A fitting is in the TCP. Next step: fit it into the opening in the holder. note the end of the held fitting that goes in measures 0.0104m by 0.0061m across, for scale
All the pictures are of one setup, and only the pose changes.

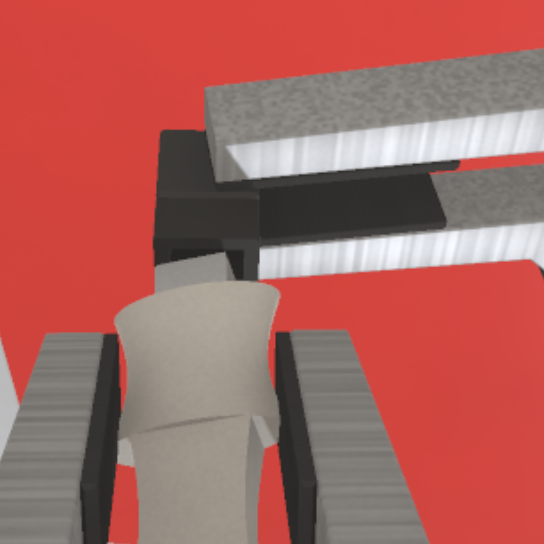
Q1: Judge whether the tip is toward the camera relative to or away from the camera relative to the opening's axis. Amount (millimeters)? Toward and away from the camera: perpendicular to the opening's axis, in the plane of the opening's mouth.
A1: 0 mm
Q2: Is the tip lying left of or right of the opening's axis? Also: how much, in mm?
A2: 1 mm left
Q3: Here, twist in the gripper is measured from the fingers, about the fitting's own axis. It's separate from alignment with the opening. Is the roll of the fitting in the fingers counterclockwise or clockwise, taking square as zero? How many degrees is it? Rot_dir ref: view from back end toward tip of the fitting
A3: 15 degrees counterclockwise
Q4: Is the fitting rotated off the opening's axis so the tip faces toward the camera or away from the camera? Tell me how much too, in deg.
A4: 2 degrees away
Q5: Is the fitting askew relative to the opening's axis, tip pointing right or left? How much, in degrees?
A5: 2 degrees left
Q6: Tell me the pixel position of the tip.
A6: (195,272)
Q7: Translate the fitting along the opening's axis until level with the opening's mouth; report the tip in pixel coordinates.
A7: (196,265)

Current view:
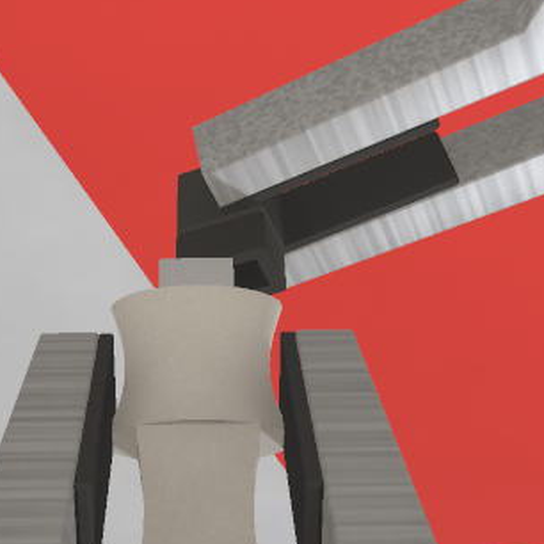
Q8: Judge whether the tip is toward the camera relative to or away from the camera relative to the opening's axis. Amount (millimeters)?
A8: 13 mm toward
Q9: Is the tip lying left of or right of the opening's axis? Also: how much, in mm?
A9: 5 mm left
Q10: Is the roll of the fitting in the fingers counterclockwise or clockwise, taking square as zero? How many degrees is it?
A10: 0 degrees
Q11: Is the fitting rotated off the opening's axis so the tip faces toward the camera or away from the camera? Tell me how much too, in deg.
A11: 0 degrees
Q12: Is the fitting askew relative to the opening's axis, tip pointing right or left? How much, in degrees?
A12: 1 degree left
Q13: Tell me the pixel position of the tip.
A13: (196,272)
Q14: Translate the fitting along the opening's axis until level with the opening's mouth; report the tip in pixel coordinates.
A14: (196,221)

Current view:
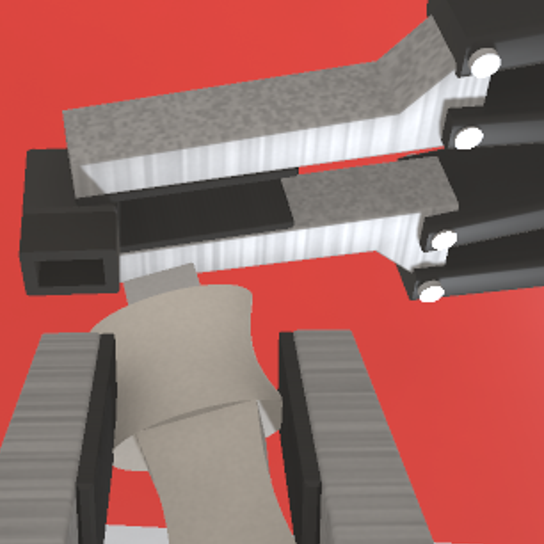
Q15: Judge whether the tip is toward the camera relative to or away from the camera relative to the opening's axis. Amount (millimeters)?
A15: 12 mm toward
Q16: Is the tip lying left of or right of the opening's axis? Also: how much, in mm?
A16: 14 mm right
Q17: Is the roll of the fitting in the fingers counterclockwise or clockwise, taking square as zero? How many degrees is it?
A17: 11 degrees counterclockwise
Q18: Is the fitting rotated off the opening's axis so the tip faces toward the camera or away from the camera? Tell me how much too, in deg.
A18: 11 degrees away
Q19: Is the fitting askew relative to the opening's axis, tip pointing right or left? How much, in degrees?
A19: 8 degrees left
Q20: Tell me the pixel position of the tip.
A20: (162,286)
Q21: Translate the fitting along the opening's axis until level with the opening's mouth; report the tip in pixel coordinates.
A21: (160,224)

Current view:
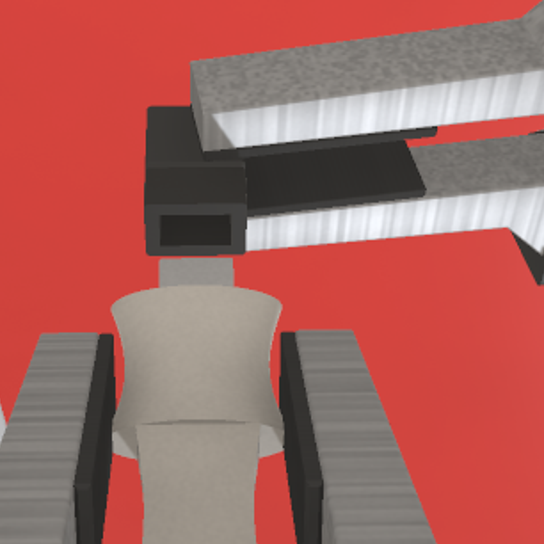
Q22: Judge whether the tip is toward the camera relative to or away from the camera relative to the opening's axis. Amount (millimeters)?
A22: 0 mm
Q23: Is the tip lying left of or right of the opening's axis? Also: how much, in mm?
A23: 0 mm
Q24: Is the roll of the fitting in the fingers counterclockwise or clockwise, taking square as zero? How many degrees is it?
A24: 0 degrees
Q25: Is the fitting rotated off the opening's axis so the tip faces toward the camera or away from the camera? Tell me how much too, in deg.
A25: 0 degrees
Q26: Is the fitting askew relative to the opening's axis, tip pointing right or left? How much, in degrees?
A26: 0 degrees
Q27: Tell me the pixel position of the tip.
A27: (196,272)
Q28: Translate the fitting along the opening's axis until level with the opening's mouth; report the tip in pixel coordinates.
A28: (195,230)

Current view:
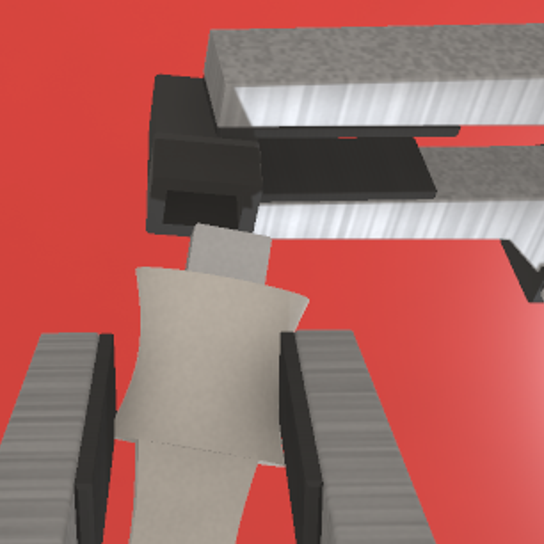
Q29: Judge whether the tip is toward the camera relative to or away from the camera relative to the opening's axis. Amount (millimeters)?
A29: 0 mm
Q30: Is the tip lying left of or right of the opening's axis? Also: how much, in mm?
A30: 4 mm right
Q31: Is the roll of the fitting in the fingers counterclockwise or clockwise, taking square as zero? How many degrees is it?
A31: 6 degrees clockwise
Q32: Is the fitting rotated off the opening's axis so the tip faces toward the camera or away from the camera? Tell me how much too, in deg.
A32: 30 degrees toward
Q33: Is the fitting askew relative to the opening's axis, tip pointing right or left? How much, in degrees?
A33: 11 degrees right
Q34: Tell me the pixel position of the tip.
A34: (231,235)
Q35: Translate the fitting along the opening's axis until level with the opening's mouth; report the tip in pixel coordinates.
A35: (230,211)

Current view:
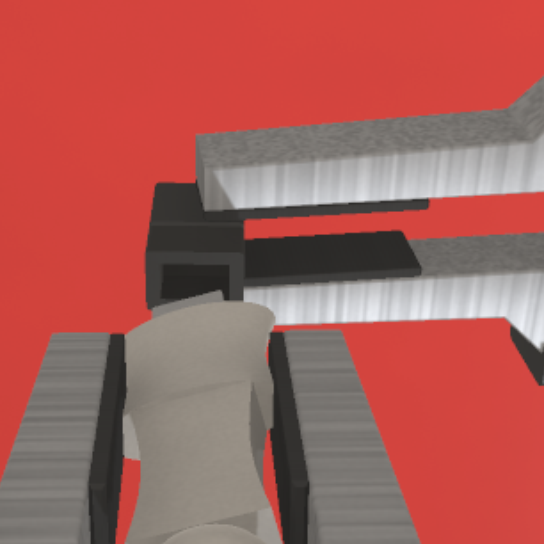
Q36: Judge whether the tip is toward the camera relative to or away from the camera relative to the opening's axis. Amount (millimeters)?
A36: 0 mm
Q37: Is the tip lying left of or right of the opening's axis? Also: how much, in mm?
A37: 0 mm
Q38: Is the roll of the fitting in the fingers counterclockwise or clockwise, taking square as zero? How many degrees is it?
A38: 15 degrees counterclockwise
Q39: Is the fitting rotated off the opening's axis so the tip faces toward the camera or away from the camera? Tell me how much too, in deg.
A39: 8 degrees away
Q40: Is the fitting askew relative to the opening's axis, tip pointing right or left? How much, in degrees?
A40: 3 degrees left
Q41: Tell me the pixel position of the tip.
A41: (192,315)
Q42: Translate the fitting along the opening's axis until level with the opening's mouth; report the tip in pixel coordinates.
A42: (194,282)

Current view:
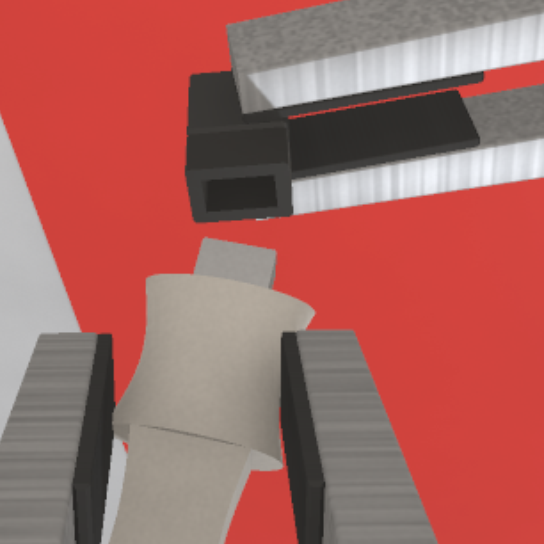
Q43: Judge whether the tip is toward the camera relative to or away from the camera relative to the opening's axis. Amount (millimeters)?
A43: 0 mm
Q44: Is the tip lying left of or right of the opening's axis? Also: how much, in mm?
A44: 0 mm
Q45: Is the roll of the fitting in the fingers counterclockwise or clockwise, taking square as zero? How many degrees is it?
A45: 2 degrees counterclockwise
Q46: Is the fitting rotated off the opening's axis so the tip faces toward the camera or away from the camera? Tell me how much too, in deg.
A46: 13 degrees toward
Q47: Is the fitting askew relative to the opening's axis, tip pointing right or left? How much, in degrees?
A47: 12 degrees right
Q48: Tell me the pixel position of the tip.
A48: (240,254)
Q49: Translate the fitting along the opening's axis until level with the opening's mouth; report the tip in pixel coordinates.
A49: (240,194)

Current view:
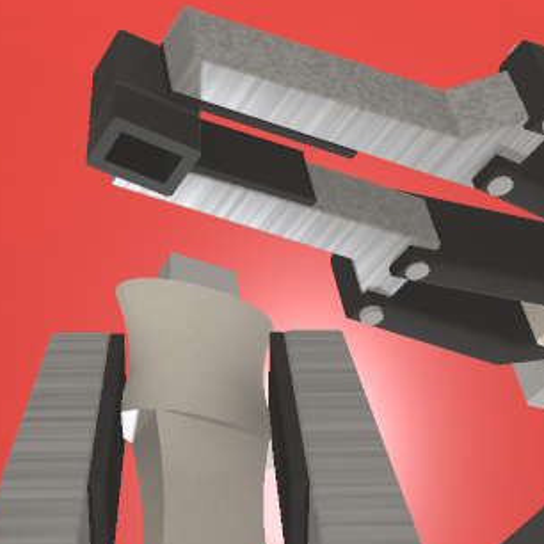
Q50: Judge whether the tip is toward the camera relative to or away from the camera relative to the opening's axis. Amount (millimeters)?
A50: 3 mm away
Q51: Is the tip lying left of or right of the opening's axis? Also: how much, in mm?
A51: 8 mm right
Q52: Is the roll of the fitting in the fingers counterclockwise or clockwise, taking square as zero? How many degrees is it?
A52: 25 degrees clockwise
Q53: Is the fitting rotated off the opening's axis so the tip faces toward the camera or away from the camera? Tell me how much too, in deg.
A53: 1 degree away
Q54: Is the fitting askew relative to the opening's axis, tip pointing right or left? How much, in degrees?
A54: 1 degree left
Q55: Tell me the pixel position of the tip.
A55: (194,275)
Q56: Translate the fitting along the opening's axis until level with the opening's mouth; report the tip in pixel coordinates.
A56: (193,174)
